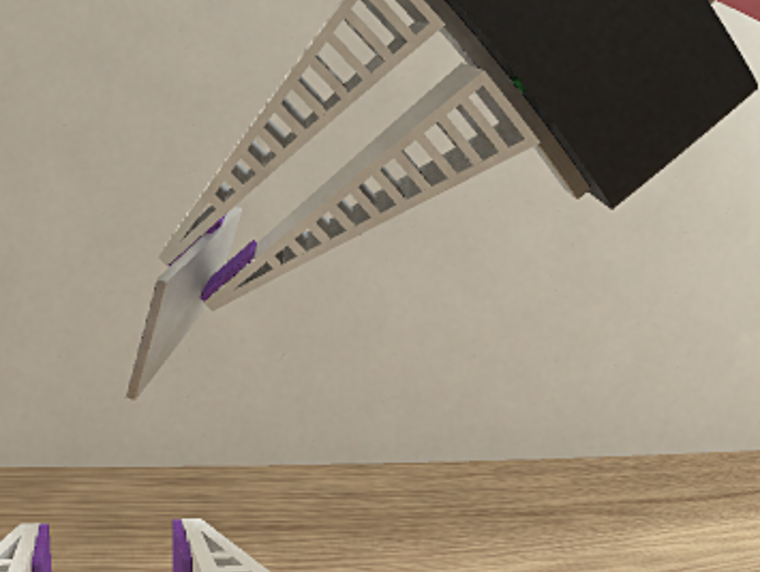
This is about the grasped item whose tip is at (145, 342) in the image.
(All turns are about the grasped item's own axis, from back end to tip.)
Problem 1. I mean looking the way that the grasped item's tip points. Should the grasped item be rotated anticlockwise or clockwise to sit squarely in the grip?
Anticlockwise
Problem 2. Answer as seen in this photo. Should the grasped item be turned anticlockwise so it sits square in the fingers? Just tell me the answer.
No
